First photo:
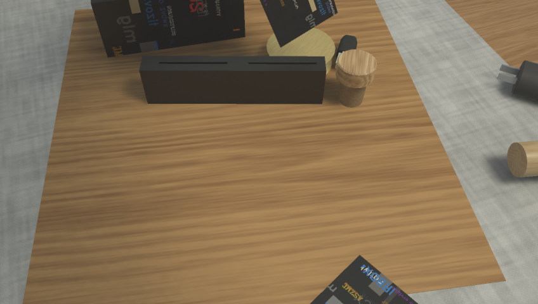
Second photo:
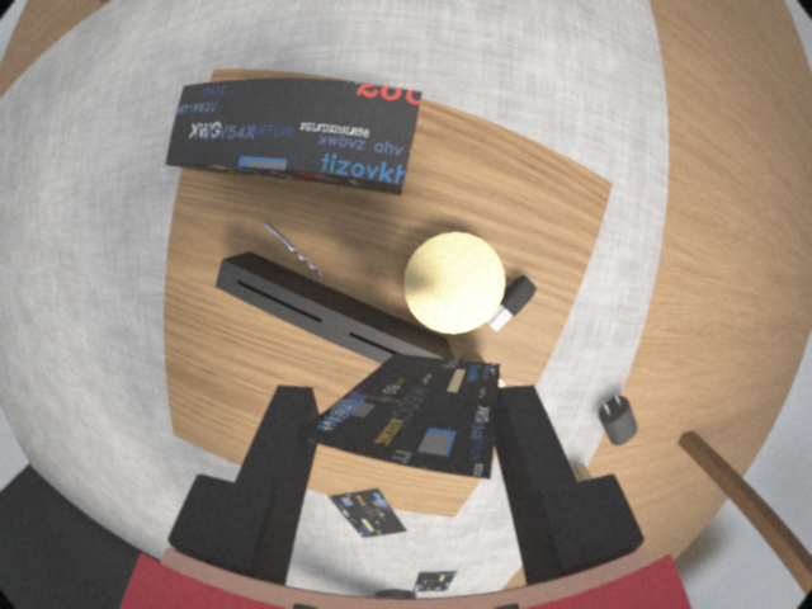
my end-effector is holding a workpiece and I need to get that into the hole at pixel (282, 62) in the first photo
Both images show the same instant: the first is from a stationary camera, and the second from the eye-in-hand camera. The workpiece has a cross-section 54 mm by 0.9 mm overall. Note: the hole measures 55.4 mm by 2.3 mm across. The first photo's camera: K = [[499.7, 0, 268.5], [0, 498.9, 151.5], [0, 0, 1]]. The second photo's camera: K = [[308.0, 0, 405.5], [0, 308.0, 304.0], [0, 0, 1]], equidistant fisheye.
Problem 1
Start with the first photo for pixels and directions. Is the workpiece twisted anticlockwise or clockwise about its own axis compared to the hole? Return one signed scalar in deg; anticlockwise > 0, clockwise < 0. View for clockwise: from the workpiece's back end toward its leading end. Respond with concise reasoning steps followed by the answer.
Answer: Across its leading end, its midline runs from (281, 46) to (336, 13)
Matched to the hole, that would run from (278, 38) to (340, 21)
So it's rolled about 25° anticlockwise
Answer: 25
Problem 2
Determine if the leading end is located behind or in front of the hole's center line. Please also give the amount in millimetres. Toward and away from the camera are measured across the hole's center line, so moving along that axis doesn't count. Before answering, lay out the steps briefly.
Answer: The first photo: leading end at (309, 30), hole at (282, 62)
The second photo: leading end at (446, 359), hole at (394, 353)
Let g be the gap along the axis, d the offset away from the first photo's camera, and s the offset to the right in the first photo
s ≈ 20.0 mm
In the first photo it looks 26.6 mm out along the axis: 0.76 g + 0.65 d - 0.02 s = 26.6
In the second photo it looks 2.2 mm out along the axis: 0.42 g - 0.81 d + 0.4 s = 2.2
Solving: g = 20.4 mm, d = 17.7 mm
Answer: 17.7 mm behind
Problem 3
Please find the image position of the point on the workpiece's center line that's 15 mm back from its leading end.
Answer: (303, 15)
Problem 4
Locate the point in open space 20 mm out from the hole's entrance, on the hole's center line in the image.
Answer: (283, 43)
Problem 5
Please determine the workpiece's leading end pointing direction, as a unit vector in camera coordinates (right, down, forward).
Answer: [0.34, 0.58, 0.74]
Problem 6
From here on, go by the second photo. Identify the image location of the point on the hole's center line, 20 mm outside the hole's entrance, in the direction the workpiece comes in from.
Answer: (394, 369)
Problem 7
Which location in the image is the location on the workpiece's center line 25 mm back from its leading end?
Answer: (435, 377)
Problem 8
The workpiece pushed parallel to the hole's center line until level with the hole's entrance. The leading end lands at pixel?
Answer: (441, 343)
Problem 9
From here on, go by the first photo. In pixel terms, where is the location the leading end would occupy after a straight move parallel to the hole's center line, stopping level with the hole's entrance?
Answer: (307, 50)
